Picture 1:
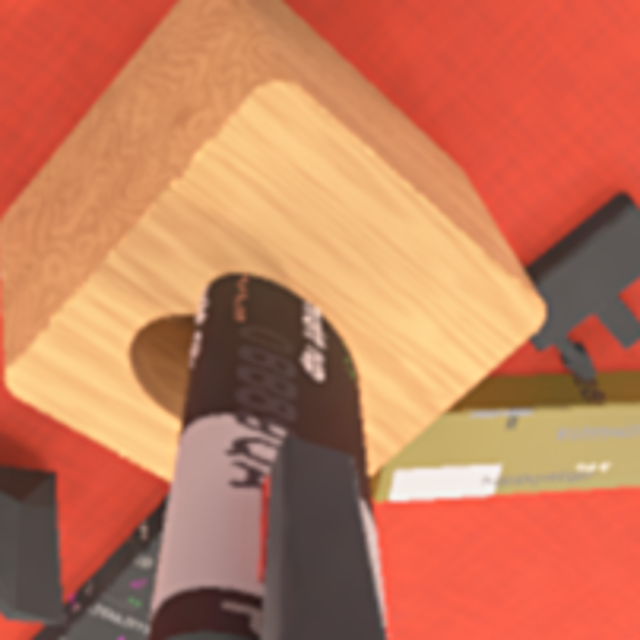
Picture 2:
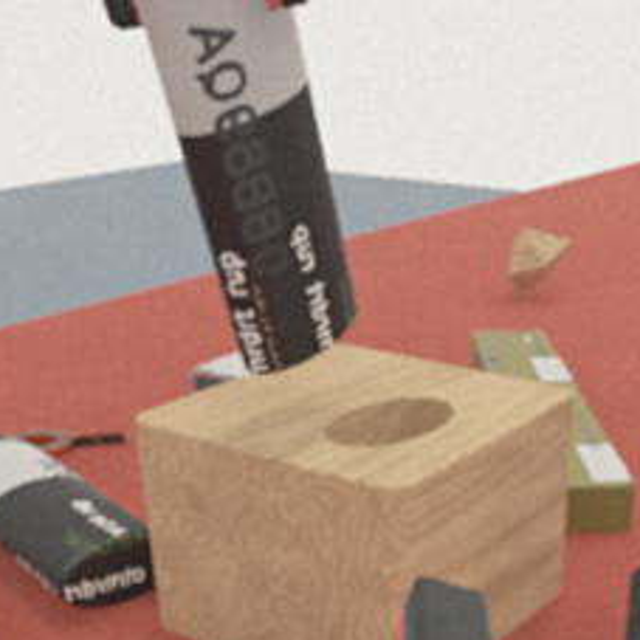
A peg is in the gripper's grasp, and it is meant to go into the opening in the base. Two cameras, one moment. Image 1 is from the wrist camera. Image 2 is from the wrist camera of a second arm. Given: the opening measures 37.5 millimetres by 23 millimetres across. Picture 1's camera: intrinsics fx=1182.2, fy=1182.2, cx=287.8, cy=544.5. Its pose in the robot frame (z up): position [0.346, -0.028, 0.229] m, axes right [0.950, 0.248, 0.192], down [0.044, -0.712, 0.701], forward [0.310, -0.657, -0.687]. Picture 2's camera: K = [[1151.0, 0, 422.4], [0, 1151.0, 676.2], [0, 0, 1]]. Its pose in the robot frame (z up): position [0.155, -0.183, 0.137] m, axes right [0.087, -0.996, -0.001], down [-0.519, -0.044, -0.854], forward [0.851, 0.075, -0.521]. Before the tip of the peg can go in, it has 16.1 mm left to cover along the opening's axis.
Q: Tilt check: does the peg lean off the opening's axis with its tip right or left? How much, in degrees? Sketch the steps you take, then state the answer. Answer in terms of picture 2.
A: Tip at x=302, y=340
50 mm back along its center line: x=242, y=99
If it were straight, that would be at x=288, y=84
The difference has a component of 44.6 px left
At about 5.22 px/mm, that's 44.6 / 5.22 = 8.5 mm
Its back end leans asin(8.5 / 50) = 10° that way, so its tip points right
=> Right, 10 degrees
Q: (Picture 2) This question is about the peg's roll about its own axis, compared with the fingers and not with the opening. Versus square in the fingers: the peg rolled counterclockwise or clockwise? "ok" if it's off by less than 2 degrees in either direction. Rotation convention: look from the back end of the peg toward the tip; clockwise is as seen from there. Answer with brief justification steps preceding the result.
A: Across its tip, its midline runs from x=258, y=374 to x=344, y=308
Square in the fingers, that would run from x=286, y=376 to x=317, y=306
So it's rolled about 27° clockwise
=> Clockwise
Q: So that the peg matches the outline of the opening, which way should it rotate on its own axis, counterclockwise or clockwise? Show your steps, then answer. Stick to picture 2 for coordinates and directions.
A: Across its tip, its midline runs from x=258, y=374 to x=344, y=308
Matched to the opening, that would run from x=260, y=374 to x=342, y=307
So it's rolled about 2° clockwise
=> Counterclockwise
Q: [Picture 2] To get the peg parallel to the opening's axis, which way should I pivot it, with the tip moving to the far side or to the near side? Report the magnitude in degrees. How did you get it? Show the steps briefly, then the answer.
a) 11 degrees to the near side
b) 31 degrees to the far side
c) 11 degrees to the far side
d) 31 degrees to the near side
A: If it were straight, the peg would be seen about 75° from end-on
It's seen about 64° from end-on
Its back end leans 75 - 64 = 11° to the near side, so its tip points to the far side
=> a
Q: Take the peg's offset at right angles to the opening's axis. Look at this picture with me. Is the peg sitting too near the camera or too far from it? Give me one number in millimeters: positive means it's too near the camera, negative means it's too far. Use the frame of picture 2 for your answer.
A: -7.5 mm
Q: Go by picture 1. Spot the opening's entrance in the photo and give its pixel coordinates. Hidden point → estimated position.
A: x=216, y=379
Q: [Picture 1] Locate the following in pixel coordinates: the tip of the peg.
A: x=281, y=345
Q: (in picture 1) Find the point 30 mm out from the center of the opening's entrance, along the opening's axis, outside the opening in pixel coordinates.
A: x=242, y=486
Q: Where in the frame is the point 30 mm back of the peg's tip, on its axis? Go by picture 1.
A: x=280, y=433
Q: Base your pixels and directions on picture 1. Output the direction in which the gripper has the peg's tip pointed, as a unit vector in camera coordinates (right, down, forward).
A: [0.00, -0.57, 0.82]
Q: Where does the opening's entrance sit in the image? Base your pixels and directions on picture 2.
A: x=390, y=420
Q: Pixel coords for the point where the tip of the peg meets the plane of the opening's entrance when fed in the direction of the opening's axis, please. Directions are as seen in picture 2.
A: x=306, y=411
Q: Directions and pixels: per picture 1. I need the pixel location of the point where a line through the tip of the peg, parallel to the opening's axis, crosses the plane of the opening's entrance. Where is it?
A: x=264, y=292
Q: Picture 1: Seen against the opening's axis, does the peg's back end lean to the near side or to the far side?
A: Near side
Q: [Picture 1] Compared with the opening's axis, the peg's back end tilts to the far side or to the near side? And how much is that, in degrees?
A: Near side, 13 degrees
